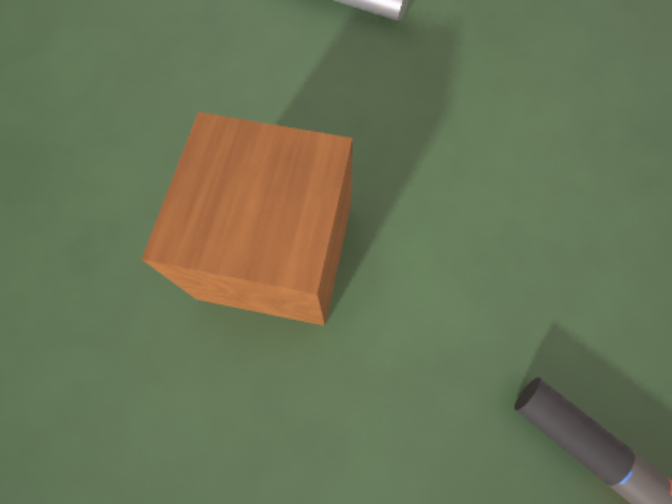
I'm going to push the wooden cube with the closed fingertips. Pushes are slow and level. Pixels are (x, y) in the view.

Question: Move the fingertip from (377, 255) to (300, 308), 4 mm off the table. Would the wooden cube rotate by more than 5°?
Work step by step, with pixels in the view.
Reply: In the view, it goes mostly left.
The center of mass is at (266, 227). Projected to the push's height, it's at (275, 247).
The push's line passes below the center of mass.
Pushing left, below the center of mass, turns it clockwise.
Answer: Yes
